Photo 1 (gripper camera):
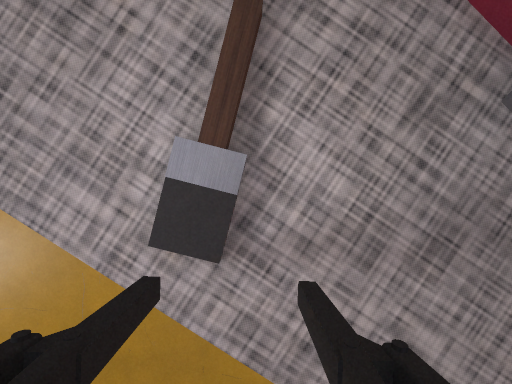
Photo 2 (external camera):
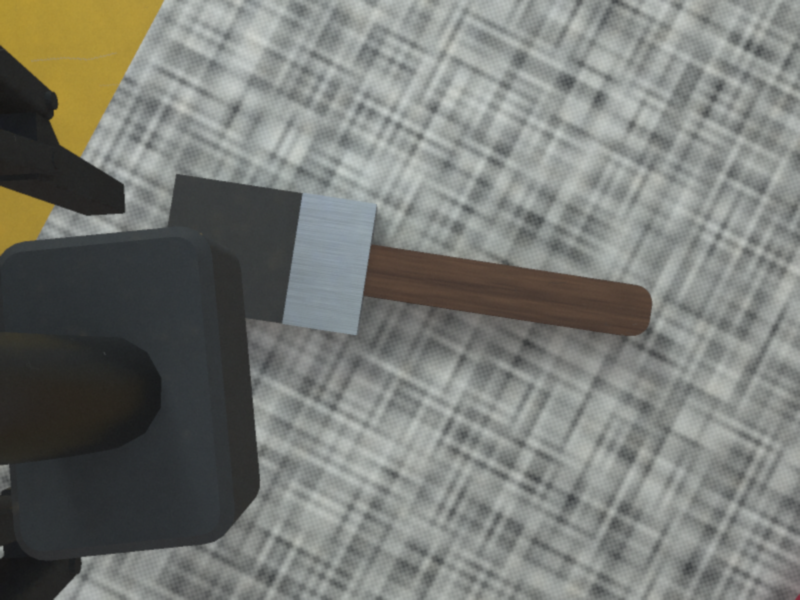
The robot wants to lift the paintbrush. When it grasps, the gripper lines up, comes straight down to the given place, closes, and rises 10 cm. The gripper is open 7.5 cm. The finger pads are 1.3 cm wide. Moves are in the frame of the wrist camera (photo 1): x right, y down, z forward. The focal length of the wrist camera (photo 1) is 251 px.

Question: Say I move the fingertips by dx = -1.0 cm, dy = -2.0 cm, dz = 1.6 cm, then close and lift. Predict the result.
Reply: The fingers miss it, and close on air.
